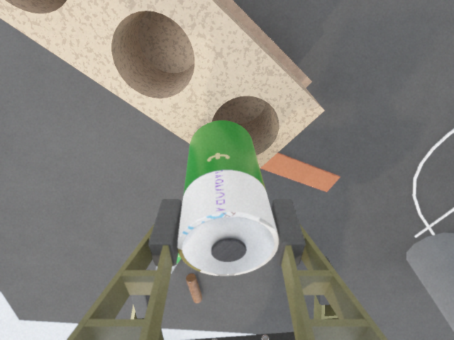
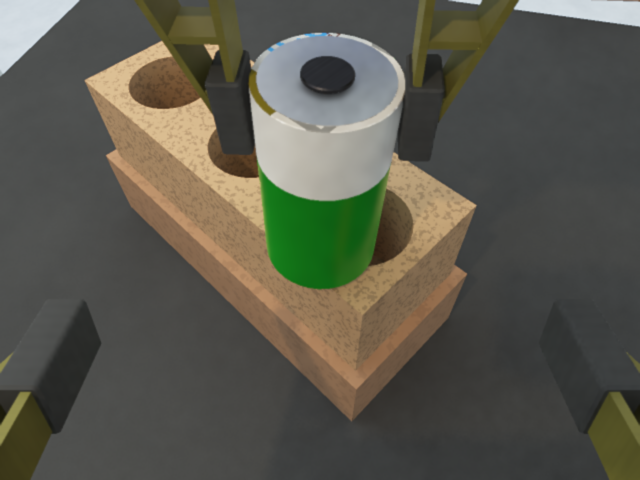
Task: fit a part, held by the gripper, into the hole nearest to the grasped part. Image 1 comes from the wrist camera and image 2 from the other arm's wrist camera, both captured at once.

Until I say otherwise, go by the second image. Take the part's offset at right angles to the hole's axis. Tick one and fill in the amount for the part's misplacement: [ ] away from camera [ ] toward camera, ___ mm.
Toward camera, 10 mm

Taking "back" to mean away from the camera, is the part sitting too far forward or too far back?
too far forward

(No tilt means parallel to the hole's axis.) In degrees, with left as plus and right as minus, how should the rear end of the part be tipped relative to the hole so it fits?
+2°

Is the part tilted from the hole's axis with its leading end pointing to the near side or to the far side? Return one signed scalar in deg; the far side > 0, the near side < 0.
0

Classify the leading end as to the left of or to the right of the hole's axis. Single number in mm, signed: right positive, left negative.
-12

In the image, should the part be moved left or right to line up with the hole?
Right

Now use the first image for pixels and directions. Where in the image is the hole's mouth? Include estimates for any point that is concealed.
[244, 129]

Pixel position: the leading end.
[221, 149]

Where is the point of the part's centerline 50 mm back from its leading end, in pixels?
[226, 222]

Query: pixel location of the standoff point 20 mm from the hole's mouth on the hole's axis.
[248, 150]

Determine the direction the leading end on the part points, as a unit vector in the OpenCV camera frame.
[-0.06, -0.60, 0.80]

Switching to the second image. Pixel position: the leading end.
[320, 243]

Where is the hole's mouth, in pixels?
[360, 221]

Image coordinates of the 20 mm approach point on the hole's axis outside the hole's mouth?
[363, 179]

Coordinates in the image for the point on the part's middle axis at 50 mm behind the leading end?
[325, 117]

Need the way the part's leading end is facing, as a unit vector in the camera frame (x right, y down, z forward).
[-0.02, 0.58, 0.82]

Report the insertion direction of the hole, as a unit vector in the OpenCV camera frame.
[0.01, 0.58, 0.81]

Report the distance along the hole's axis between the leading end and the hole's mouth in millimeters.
2 mm

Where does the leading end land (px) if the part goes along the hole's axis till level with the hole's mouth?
[320, 246]

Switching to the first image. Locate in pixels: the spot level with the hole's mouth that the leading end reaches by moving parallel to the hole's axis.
[221, 147]

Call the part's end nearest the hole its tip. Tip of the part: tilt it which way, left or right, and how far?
2° to the right

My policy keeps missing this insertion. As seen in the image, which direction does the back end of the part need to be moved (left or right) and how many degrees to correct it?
Left, 2 degrees

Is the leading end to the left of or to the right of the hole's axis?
Left
